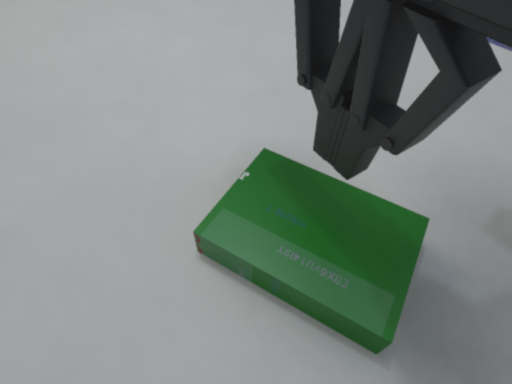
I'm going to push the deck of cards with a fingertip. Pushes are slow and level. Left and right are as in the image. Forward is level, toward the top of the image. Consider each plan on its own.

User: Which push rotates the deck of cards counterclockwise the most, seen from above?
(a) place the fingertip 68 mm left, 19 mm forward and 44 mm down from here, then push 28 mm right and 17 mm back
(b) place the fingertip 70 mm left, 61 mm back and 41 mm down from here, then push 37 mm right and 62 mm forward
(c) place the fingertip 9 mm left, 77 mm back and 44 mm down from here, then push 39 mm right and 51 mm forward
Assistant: (c)
